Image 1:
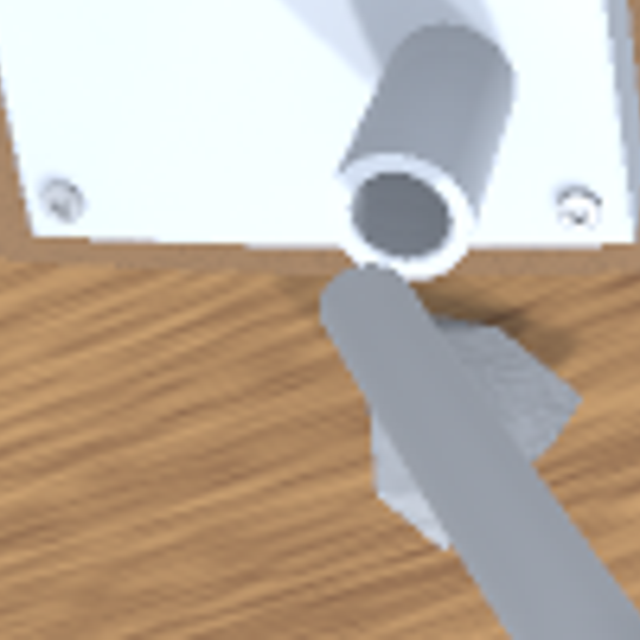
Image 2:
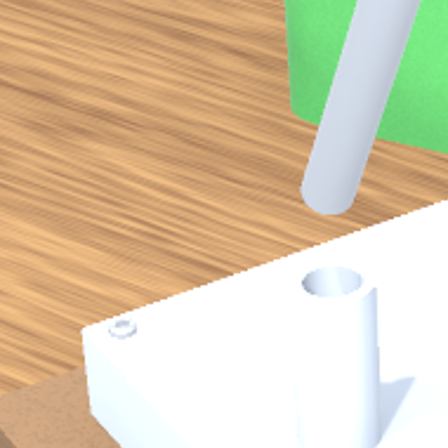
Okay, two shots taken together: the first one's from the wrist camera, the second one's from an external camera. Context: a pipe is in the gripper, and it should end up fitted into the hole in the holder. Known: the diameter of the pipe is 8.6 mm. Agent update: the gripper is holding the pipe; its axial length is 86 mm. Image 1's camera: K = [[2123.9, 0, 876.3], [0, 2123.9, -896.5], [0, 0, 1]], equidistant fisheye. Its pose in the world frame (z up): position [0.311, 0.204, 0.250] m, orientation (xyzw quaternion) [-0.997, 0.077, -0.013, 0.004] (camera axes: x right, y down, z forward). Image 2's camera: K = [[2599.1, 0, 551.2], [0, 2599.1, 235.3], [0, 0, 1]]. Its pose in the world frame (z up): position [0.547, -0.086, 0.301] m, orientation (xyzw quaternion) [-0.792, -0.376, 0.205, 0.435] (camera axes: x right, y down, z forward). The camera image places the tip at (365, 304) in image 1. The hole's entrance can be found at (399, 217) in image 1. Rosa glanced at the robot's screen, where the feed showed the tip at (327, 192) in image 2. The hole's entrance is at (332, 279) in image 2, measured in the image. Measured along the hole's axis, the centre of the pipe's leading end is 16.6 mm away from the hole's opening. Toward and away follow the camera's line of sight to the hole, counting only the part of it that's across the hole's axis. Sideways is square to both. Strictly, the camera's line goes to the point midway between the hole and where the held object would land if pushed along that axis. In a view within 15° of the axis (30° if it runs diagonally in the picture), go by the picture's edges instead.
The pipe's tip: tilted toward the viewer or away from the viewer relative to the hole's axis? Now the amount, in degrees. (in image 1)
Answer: 11° away
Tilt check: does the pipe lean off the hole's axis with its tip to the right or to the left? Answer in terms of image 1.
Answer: Left
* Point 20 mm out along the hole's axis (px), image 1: (358, 324)
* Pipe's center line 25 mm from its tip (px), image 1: (457, 450)
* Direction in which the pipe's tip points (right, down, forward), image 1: [-0.48, 0.02, 0.87]
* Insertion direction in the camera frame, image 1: [-0.03, 0.01, 1.00]
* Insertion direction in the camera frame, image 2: [0.00, 0.84, 0.54]
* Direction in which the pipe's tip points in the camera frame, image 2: [-0.25, 0.54, 0.81]
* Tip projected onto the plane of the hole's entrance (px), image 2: (332, 279)
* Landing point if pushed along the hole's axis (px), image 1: (399, 217)
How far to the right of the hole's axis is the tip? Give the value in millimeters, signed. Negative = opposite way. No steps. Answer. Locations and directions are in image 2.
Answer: 0.0
